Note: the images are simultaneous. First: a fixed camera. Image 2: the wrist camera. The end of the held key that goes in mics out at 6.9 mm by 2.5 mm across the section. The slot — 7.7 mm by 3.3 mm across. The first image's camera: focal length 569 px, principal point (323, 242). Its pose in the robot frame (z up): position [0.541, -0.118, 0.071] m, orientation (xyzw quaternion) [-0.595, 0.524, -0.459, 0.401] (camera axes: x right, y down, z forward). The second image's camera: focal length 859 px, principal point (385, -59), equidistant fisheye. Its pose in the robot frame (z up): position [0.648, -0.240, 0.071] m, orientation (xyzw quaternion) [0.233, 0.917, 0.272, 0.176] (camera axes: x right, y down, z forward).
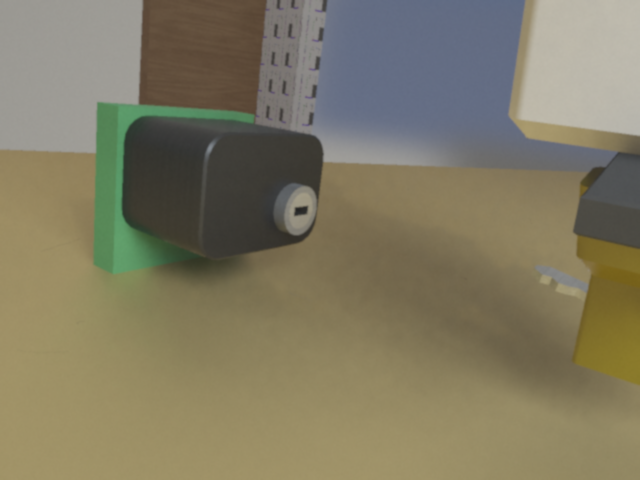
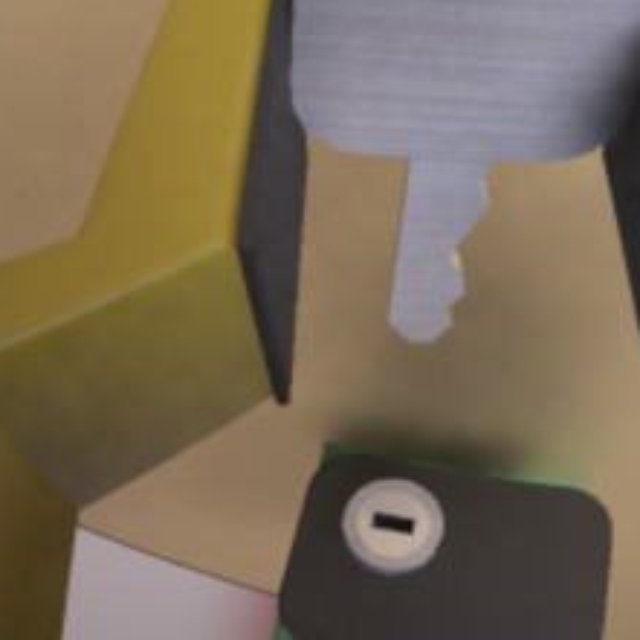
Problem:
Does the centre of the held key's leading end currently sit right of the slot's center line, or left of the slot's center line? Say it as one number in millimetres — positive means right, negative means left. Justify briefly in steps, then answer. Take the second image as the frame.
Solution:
Leading end at (419, 331), slot at (393, 523)
Gap along the axis ≈ 81.3 mm
Pushed straight in, it lands at (378, 528)
Its miss has a component of 15.0 px left
Scale that way ≈ 5.66 px/mm
Offset = 15.0 / 5.66 = 2.7 mm
Answer: -2.7

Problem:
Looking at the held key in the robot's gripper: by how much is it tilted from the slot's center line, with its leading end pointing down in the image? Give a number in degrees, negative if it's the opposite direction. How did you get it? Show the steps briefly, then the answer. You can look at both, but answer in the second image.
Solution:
Leading end at (419, 331)
30 mm back along its center line: (463, 91)
If it were straight, that would be at (456, 139)
The difference has a component of 52.2 px up in the image
At about 10.14 px/mm, that's 52.2 / 10.14 = 5.1 mm
Its back end leans asin(5.1 / 30) = 10° that way, so its leading end points down in the image
Answer: 10

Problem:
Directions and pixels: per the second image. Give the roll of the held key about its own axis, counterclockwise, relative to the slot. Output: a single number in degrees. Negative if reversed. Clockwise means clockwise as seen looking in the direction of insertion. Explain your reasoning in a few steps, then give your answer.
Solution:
Across its leading end, its midline runs from (409, 331) to (430, 332)
Matched to the slot, that would run from (409, 329) to (430, 333)
So it's rolled about 11° counterclockwise
Answer: 11

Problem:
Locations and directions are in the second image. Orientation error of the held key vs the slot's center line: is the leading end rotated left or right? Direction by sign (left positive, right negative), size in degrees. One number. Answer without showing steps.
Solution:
2

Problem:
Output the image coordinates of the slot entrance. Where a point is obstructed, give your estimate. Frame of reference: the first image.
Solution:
(301, 210)

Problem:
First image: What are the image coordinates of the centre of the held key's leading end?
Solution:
(534, 270)

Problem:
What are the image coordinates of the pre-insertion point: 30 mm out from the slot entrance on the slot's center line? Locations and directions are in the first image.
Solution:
(372, 231)

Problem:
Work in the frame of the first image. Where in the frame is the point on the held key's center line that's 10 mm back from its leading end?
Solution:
(569, 286)

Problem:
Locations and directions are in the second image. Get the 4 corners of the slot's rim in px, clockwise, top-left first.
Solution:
(374, 511), (416, 519), (413, 535), (370, 527)

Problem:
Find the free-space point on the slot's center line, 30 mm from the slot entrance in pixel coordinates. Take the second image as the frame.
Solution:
(406, 475)

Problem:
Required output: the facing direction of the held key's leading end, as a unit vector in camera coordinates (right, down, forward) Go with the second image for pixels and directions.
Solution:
[-0.09, 0.89, 0.45]

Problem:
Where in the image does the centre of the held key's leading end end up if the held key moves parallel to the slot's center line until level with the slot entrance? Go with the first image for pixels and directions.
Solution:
(305, 205)

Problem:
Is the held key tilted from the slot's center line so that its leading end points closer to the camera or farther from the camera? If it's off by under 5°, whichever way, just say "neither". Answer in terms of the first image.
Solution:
neither
